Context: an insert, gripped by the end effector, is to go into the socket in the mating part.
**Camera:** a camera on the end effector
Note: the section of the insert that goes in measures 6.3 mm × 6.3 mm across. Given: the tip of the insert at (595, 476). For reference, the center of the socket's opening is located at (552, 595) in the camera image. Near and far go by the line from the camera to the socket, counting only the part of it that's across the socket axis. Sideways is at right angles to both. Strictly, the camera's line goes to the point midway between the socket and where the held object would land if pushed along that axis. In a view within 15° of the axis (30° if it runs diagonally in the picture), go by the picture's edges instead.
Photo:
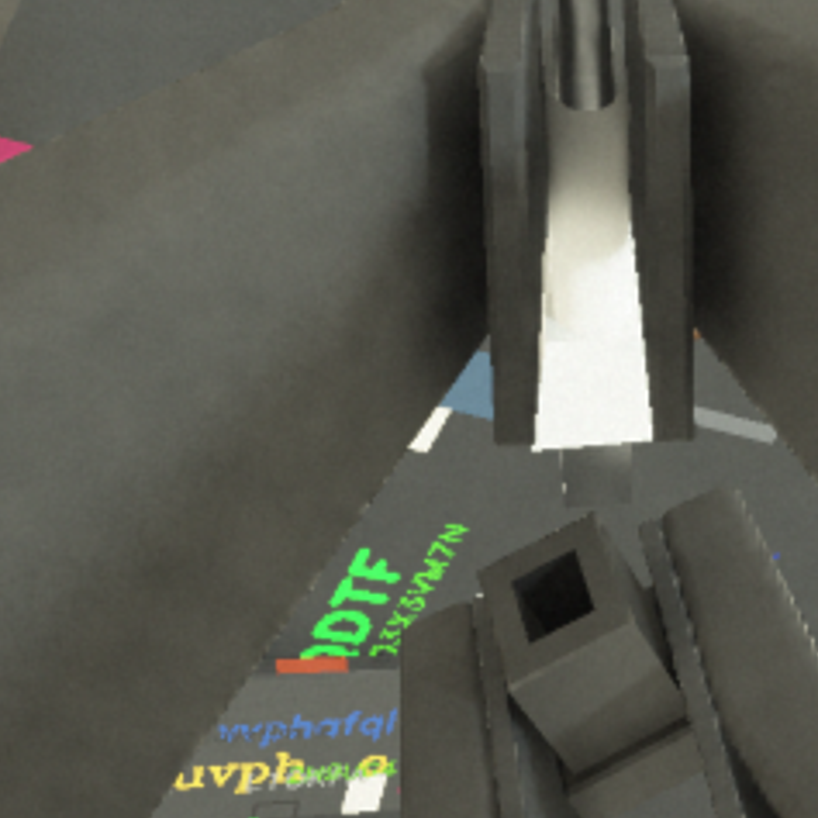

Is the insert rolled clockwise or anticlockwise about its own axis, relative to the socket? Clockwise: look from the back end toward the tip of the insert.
clockwise
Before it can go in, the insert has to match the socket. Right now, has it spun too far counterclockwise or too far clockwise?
clockwise
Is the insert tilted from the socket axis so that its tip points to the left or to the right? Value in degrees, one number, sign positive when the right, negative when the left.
-16
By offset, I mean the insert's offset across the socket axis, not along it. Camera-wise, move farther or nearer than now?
Nearer
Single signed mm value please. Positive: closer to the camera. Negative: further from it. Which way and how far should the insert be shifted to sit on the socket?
2.2
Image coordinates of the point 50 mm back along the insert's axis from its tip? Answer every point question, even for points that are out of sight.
(584, 84)
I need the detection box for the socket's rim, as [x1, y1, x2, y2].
[510, 548, 595, 644]
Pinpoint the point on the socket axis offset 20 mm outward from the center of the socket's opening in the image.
(472, 480)
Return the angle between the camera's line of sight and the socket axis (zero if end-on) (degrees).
35°
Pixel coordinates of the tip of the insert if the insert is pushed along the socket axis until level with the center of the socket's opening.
(620, 518)
